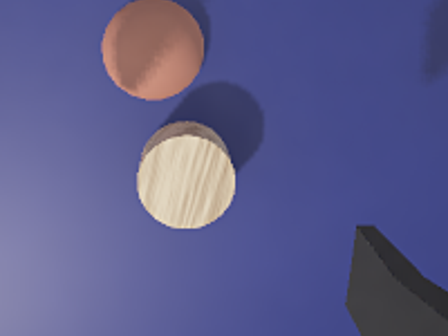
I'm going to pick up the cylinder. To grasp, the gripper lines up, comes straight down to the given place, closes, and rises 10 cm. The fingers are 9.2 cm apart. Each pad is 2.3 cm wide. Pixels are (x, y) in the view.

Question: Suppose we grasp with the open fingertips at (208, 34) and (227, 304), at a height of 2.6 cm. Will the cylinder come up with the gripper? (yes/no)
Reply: no
